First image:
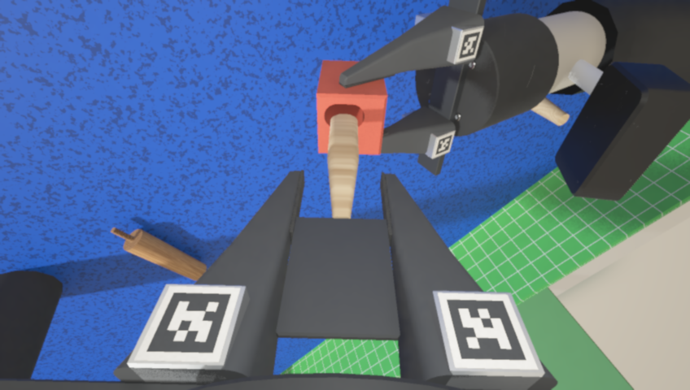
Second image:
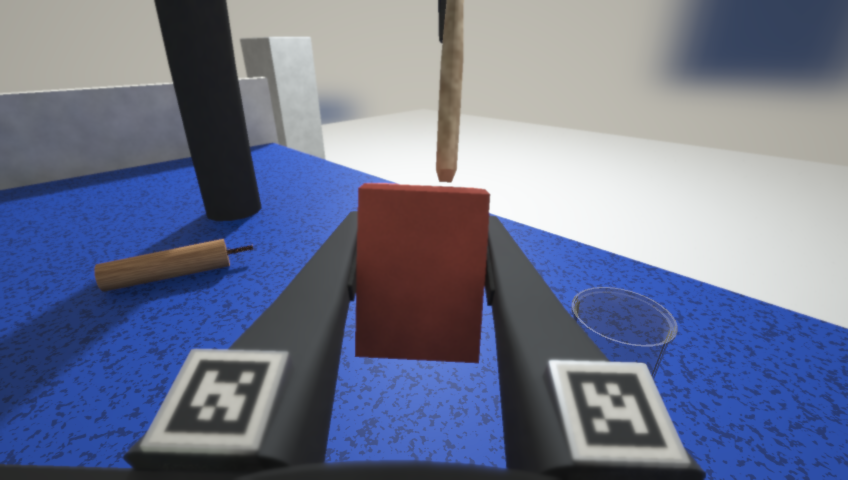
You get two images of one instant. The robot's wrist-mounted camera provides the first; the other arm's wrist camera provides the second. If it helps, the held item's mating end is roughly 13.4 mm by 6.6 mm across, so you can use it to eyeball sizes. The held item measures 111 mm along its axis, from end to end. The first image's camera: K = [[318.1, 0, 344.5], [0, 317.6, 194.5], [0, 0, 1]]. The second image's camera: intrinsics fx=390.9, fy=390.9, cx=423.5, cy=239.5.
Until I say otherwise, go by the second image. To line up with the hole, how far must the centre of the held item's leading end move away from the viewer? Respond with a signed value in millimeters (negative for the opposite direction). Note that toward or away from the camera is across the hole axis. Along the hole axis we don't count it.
0.0

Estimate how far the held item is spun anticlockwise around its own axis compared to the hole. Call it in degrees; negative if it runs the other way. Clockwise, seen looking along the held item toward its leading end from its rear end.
0
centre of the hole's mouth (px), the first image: (344, 116)
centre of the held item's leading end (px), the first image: (344, 117)
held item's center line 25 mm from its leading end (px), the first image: (343, 144)
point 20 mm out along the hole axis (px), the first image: (343, 137)
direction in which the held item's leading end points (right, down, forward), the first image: [0.01, -0.66, 0.75]
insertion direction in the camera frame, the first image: [0.01, -0.66, 0.75]
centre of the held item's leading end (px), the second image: (445, 182)
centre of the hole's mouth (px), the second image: (445, 186)
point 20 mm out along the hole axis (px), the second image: (448, 120)
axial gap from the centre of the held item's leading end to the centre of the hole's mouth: 1.1 mm
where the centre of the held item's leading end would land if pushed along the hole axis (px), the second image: (445, 186)
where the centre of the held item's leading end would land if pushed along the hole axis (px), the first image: (344, 116)
